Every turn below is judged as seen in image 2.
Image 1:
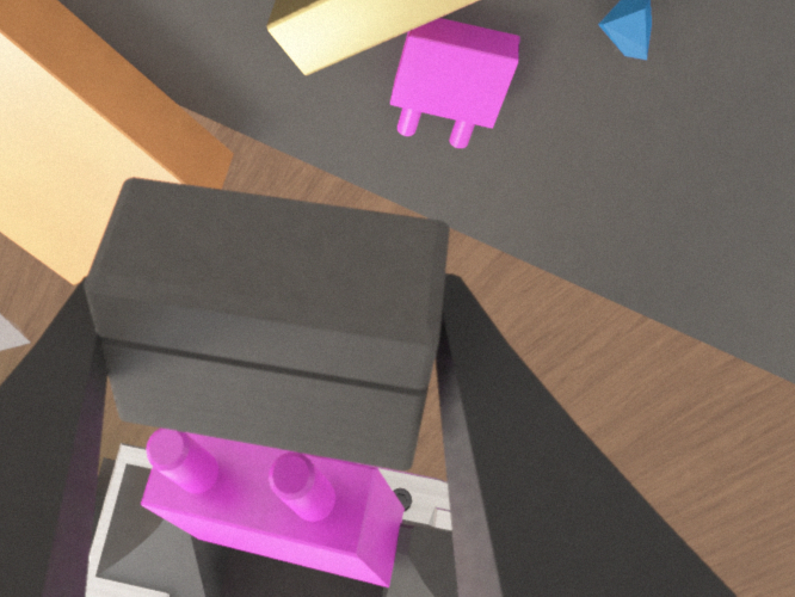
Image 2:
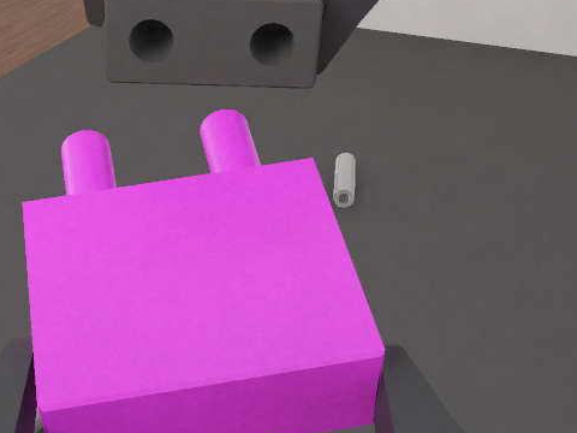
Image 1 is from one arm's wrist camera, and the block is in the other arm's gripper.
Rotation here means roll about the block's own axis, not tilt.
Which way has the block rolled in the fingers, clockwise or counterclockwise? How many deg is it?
Counterclockwise, 3°
